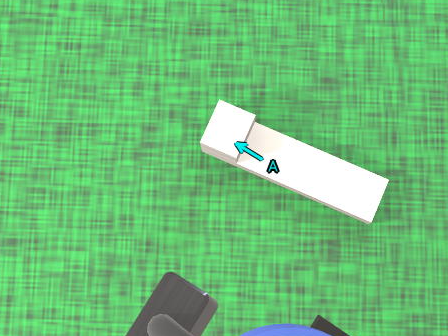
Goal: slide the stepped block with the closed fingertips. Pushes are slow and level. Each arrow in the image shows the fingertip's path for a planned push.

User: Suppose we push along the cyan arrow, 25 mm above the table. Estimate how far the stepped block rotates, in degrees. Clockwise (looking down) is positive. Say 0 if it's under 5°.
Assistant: 0
